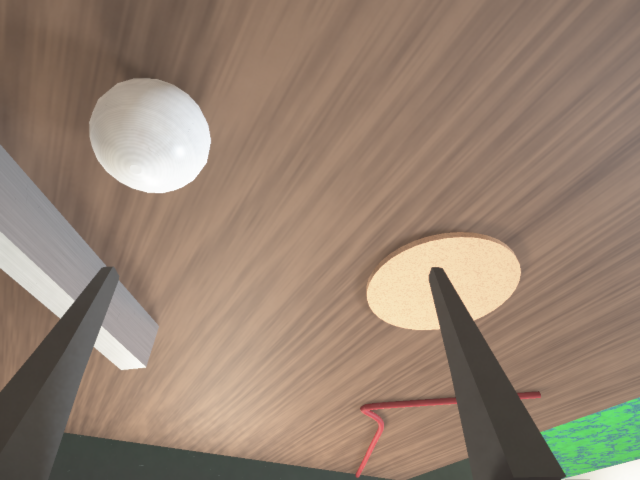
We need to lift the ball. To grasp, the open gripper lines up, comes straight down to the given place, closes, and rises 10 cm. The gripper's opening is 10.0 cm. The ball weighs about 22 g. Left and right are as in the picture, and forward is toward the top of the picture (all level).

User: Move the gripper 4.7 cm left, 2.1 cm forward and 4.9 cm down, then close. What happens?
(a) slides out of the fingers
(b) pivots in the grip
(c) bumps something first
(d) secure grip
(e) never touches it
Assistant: d
